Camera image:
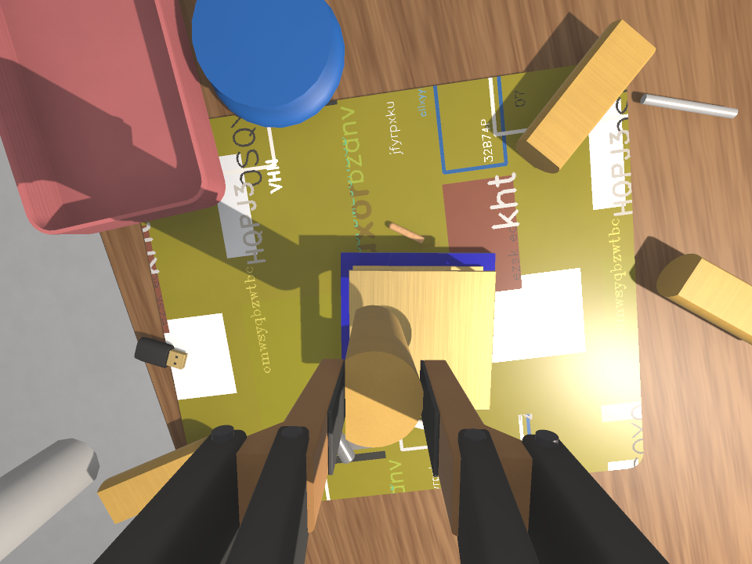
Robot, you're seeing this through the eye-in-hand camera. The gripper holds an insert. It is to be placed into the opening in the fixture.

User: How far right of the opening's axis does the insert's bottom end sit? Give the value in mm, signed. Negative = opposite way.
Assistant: -5.5
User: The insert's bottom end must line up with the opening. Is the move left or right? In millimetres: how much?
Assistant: Right, 5.5 mm
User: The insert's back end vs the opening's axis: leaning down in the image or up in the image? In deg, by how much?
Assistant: Up, 1 degree
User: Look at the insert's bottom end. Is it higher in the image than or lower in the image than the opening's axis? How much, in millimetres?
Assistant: Higher, 6.8 mm
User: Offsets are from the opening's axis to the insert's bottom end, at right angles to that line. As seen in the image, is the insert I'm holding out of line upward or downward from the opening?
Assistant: upward
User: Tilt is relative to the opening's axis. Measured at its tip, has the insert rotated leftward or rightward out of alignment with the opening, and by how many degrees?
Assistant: Leftward, 2°
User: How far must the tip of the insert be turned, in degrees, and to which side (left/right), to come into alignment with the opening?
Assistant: 2 degrees, right
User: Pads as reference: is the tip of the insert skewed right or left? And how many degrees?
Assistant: Left, 2 degrees
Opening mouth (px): x=382, y=333
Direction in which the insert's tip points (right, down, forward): [-0.01, -0.11, 0.99]
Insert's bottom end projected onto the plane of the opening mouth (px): x=373, y=323
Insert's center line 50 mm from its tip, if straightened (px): x=368, y=364
